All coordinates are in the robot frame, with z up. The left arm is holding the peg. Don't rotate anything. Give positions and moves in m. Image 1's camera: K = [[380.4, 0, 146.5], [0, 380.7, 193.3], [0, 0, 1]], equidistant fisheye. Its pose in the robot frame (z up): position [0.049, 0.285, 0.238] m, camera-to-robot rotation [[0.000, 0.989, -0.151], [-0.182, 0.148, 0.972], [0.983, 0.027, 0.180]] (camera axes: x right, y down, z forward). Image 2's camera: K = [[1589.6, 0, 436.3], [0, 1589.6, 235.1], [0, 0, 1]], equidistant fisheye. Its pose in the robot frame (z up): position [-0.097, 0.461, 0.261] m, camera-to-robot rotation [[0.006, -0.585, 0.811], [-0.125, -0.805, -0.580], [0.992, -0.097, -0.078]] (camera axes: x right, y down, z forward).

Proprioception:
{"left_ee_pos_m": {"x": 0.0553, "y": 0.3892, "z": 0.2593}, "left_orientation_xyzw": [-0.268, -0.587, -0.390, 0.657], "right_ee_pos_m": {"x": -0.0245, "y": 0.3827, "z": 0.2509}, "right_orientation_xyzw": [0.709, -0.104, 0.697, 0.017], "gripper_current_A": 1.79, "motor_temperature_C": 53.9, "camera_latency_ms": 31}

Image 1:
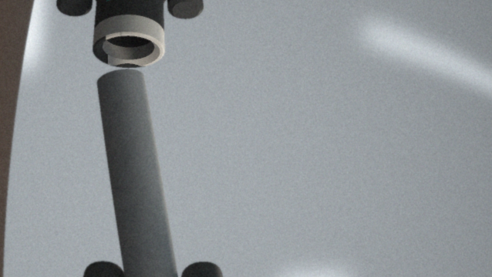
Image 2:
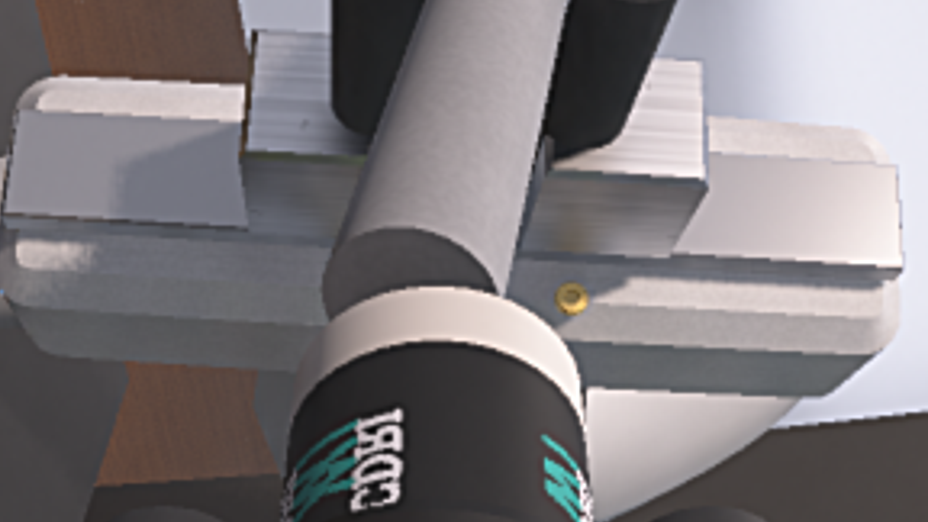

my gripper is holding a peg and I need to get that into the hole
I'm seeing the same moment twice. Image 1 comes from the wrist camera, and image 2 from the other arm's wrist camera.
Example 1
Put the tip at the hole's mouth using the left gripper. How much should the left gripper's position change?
{"x": -0.0081, "y": -0.0029, "z": 0.0018}
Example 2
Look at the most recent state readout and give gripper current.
1.79 A
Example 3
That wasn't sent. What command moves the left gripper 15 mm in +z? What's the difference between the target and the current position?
{"x": 0.0000, "y": 0.0000, "z": 0.0150}
